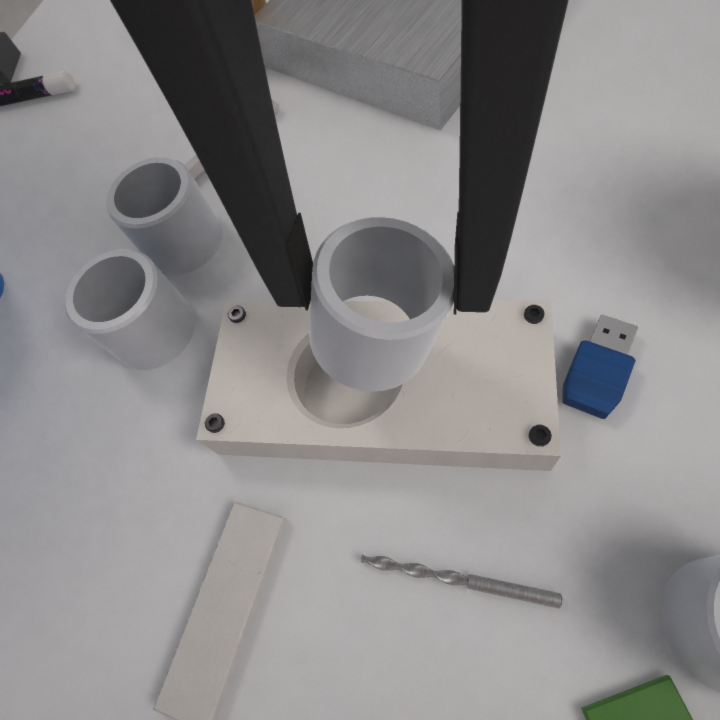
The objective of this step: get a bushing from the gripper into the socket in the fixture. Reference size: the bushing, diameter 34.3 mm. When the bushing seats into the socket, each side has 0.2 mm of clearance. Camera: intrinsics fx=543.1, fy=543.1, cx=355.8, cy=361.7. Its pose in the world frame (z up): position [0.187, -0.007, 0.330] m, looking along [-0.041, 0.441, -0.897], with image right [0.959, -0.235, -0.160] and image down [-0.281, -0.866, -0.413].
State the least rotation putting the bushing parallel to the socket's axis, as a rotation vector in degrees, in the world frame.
[-3, -15, 0]
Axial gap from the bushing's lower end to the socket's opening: 21.1 mm
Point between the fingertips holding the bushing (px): (381, 296)
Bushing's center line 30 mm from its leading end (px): (385, 275)
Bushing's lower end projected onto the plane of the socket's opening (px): (378, 365)
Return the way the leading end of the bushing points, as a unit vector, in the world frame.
[-0.25, 0.05, -0.97]
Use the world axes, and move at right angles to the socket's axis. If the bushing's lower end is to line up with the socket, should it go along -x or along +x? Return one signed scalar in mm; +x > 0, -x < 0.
-10.9
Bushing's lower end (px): (369, 335)
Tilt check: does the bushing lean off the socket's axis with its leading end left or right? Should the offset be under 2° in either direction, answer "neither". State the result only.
Left
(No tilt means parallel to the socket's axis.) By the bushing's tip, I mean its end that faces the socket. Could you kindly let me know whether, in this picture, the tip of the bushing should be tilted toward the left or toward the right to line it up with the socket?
The tip should be tilted toward the right.
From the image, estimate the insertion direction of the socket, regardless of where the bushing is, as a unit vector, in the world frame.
[0.00, 0.00, -1.00]
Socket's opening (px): (344, 370)
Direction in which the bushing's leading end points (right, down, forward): [-0.10, 0.43, 0.90]
